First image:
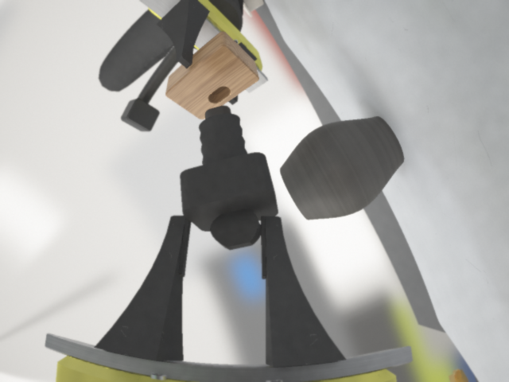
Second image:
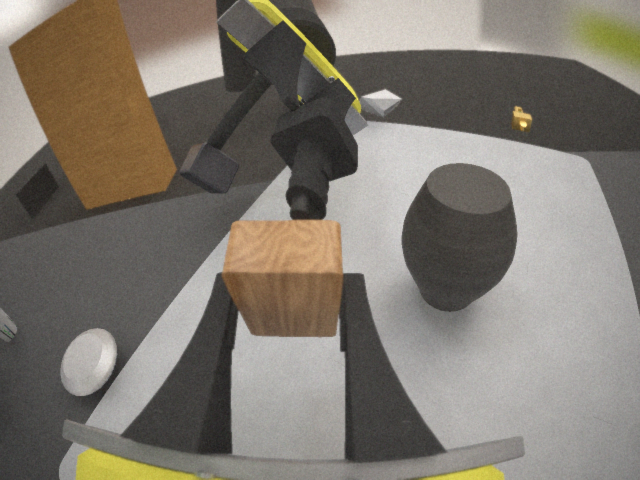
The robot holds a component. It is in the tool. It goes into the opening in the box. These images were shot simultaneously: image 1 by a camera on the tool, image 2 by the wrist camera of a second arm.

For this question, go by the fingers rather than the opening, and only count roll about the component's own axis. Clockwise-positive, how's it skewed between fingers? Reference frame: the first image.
-9°
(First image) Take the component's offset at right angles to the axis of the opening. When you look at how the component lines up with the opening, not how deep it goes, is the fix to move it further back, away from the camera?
Yes
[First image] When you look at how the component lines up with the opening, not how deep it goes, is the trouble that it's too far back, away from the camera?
No
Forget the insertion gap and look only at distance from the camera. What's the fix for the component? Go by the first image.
Move it away from the camera.
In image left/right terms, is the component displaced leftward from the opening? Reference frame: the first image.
Yes
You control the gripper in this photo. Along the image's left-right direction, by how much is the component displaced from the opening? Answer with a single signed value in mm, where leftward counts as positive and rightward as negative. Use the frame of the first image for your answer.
+1.5 mm
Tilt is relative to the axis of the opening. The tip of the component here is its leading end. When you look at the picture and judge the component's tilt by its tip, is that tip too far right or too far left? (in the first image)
The tip is too far left.
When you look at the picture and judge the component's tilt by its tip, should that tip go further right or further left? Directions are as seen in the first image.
The tip should go further right.
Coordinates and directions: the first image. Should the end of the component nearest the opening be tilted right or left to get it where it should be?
right
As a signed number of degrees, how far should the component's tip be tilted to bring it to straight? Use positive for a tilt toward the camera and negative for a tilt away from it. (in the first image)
-4°
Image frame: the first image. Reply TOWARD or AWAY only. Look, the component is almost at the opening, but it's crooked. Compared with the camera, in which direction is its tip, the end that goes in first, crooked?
TOWARD
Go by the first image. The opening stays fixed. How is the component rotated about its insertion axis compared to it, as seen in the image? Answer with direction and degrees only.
clockwise 28 degrees
